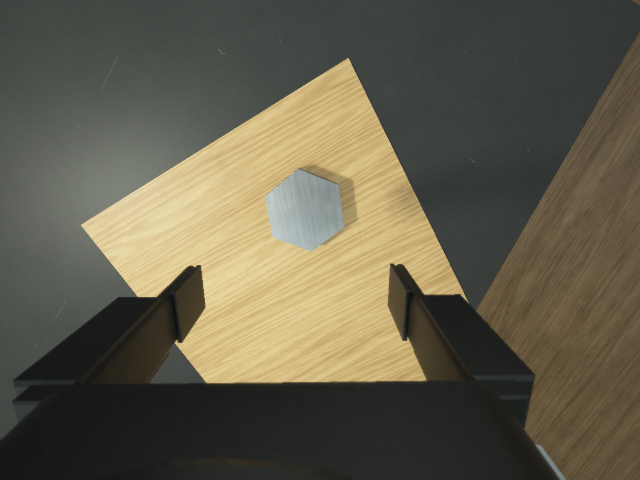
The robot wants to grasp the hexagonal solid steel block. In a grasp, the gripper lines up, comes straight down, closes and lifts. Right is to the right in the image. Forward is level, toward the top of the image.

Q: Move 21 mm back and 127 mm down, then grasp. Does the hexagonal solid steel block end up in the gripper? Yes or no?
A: No
